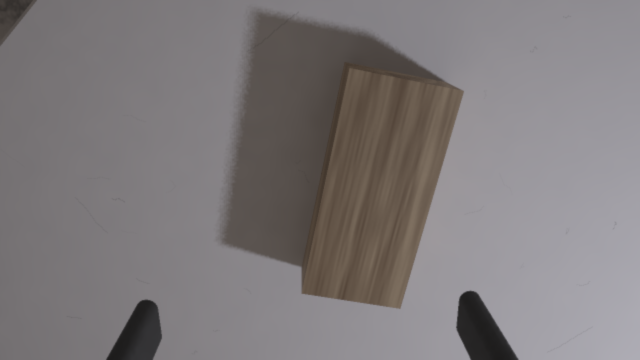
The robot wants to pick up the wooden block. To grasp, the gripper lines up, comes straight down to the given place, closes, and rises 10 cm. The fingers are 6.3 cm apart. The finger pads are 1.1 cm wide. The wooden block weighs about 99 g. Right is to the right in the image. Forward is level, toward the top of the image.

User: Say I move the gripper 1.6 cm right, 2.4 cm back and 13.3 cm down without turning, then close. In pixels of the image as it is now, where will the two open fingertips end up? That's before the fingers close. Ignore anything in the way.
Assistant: (275, 196) and (403, 194)

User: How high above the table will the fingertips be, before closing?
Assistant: 2.1 cm

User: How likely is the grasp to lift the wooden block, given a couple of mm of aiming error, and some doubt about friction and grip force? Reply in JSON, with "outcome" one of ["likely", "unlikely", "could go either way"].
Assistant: {"outcome": "unlikely"}

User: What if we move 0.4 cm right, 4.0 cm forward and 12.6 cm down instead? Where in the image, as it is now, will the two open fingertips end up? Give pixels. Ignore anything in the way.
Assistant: (241, 63) and (387, 61)

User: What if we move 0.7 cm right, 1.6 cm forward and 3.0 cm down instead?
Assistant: (212, 198) and (451, 192)

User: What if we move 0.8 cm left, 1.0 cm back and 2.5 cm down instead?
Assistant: (162, 295) and (397, 288)

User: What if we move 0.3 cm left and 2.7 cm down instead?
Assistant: (178, 257) and (414, 251)

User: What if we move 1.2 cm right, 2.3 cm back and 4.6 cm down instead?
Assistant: (248, 290) and (444, 285)
